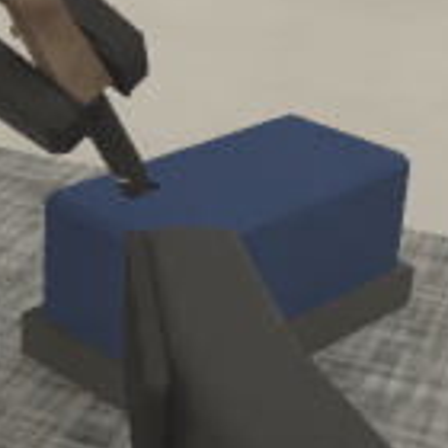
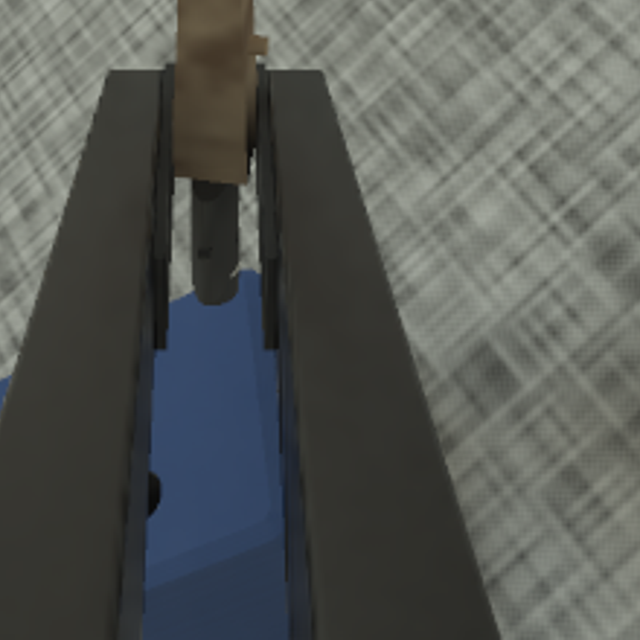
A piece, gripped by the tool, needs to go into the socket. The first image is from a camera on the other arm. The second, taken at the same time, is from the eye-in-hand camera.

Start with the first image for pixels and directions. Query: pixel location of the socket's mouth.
(145, 184)
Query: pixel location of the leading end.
(137, 187)
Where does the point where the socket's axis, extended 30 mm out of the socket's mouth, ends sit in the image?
(153, 8)
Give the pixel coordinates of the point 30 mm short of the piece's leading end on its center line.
(56, 45)
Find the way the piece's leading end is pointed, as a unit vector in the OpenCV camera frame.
[0.41, 0.64, 0.66]
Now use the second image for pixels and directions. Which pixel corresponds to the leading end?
(215, 286)
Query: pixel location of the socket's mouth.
(138, 497)
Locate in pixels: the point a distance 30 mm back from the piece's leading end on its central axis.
(215, 88)
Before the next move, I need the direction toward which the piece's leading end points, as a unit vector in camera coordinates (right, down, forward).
[0.00, 0.70, 0.71]
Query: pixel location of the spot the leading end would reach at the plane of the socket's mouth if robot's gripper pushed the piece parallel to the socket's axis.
(259, 321)
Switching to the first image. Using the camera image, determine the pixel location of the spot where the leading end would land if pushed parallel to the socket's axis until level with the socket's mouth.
(135, 235)
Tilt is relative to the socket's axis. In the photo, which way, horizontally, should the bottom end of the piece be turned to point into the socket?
Left
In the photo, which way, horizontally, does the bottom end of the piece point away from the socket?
Right
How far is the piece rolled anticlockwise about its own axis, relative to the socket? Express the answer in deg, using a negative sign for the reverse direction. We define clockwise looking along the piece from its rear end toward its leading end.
-13.6
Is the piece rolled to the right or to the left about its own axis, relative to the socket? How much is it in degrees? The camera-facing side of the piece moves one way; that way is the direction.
Left, 13.6 deg
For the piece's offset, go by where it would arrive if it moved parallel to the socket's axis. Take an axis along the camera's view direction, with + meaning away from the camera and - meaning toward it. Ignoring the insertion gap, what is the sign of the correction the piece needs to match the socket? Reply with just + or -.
+
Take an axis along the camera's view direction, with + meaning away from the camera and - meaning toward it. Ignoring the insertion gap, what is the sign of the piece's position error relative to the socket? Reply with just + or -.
-
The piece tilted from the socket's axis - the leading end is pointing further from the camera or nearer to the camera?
Further
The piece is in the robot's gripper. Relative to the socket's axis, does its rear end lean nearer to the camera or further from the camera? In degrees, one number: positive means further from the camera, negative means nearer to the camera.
-25.1
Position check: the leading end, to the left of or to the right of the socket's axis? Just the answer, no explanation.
Left
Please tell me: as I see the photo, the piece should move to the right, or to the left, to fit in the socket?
To the right
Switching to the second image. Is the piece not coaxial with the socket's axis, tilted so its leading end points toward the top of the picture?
No
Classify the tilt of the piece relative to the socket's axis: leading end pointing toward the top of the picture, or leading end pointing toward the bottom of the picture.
Down
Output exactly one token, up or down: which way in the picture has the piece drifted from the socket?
up
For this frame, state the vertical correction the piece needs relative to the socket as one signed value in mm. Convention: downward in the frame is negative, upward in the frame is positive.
-20.6 mm
